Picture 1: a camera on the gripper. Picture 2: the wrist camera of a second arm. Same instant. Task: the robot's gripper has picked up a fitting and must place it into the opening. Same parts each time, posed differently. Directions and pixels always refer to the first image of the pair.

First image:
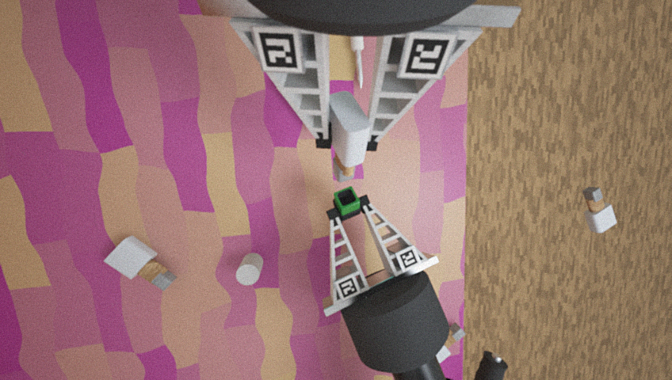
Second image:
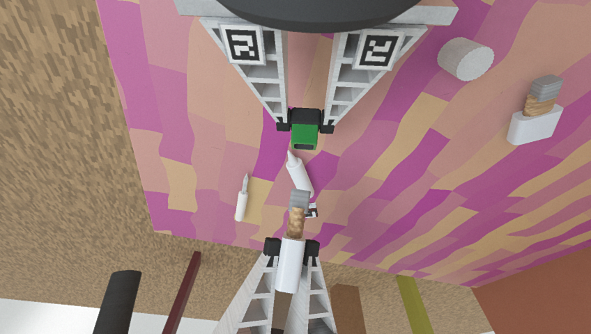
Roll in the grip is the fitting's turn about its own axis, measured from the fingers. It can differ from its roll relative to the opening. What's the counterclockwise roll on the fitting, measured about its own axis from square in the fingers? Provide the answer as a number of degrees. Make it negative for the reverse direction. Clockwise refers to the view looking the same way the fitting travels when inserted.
+26

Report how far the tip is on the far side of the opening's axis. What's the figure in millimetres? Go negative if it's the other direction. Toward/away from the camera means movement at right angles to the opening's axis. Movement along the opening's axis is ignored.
+4.5

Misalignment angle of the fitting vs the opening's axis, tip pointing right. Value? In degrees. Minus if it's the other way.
-4

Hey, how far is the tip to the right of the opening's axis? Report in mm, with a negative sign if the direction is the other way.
-1.7
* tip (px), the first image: (343, 174)
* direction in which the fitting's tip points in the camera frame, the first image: [-0.02, 0.51, 0.86]

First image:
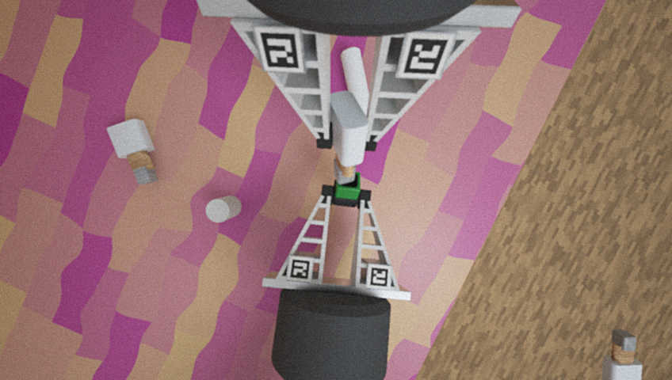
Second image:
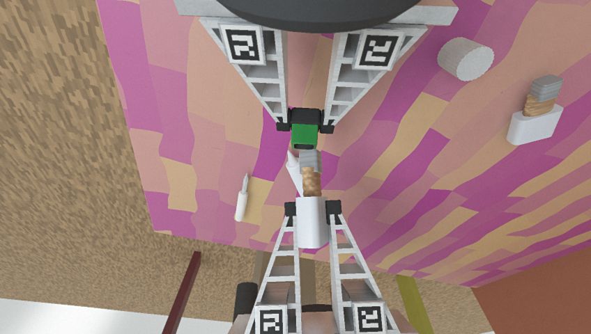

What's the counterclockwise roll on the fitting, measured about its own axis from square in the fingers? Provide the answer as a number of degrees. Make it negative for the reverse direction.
+22

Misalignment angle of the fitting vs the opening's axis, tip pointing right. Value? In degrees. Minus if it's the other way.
+6

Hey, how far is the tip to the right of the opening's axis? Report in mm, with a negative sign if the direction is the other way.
-4.5
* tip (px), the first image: (343, 176)
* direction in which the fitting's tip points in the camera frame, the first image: [-0.01, 0.55, 0.83]
